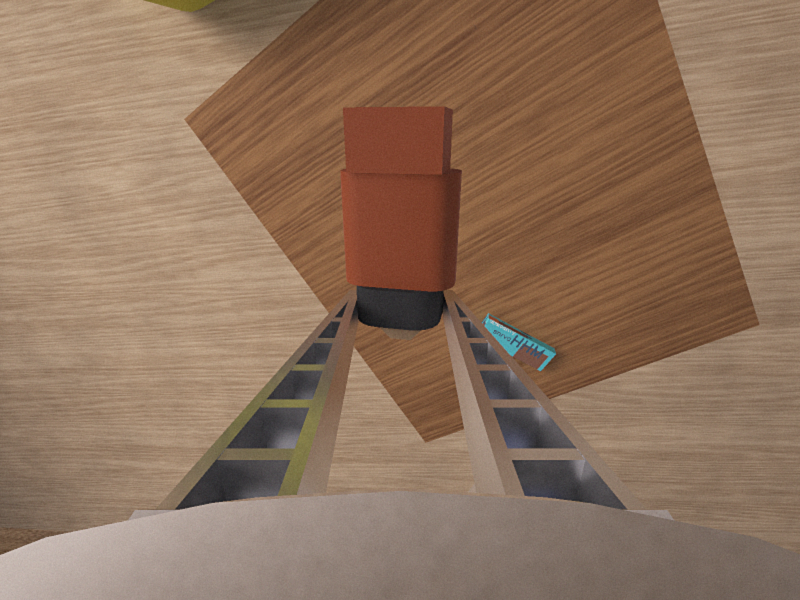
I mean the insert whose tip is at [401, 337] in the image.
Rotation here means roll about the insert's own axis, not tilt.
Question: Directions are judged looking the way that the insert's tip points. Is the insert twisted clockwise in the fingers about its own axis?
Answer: yes
